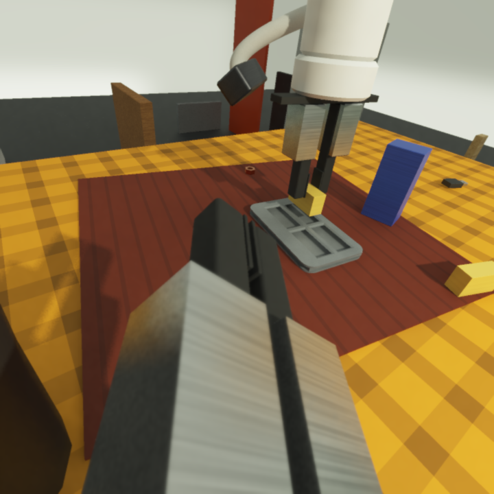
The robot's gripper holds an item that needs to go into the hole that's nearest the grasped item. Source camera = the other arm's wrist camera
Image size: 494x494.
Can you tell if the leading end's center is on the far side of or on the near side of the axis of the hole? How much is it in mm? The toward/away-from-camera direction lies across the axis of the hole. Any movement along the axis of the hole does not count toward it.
Can't tell exactly from this view: somewhere between 8.0 mm to the near side and 2.0 mm to the far side. I'd look again from closer, or from another side.

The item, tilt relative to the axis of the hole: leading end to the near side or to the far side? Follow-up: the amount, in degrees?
0 degrees

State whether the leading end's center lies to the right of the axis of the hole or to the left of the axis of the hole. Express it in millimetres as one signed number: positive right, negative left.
0.8

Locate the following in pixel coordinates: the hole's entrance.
(301, 212)

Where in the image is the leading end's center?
(303, 206)

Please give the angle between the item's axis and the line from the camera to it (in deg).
62 degrees

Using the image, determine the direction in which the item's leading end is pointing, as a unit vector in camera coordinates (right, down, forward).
[-0.09, 0.79, 0.61]

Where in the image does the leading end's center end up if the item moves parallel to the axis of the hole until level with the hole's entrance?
(302, 212)

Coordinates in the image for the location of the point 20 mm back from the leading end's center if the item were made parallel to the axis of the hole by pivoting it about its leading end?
(307, 189)
